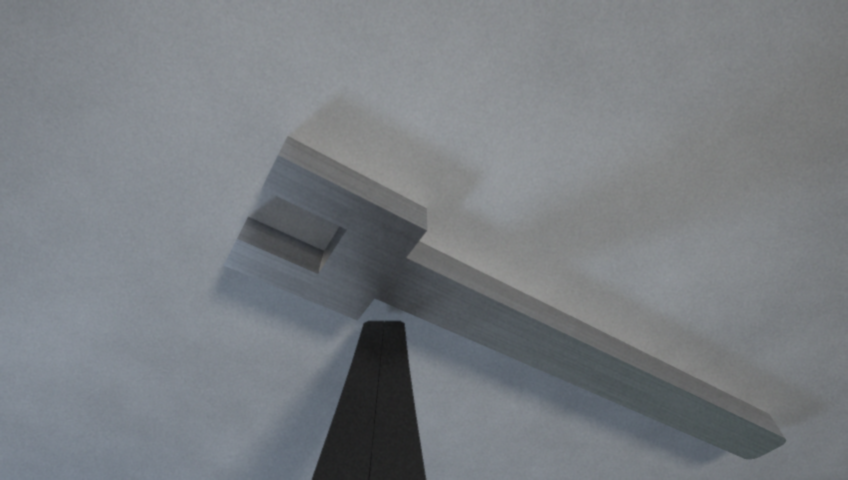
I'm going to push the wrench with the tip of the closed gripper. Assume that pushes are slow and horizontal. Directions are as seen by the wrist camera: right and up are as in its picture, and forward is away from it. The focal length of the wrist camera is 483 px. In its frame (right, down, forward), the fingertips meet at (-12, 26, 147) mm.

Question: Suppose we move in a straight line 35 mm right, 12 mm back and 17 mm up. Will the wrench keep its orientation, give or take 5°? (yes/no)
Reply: no

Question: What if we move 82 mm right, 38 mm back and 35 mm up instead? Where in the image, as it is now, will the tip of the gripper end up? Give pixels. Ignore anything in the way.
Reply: (733, 198)

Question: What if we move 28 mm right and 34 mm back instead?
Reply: (495, 351)

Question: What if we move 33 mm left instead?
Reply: (275, 325)
